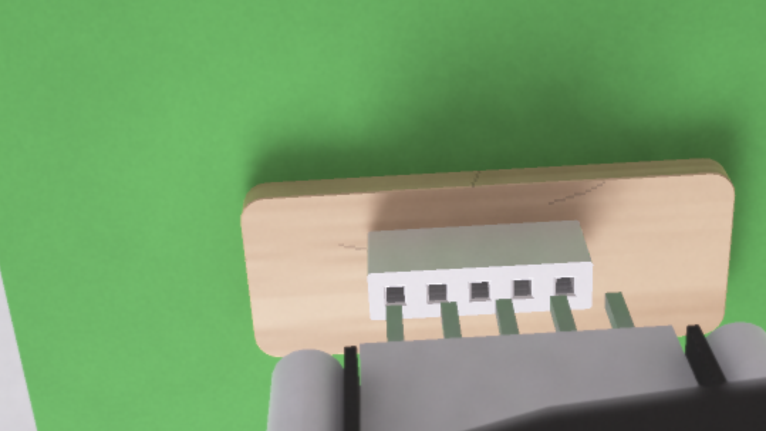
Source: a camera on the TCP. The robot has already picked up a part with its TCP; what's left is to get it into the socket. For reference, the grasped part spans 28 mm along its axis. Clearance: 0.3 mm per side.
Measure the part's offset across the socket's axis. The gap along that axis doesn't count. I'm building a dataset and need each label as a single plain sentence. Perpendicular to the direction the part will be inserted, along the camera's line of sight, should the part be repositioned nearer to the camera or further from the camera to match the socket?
It should be repositioned further from the camera.
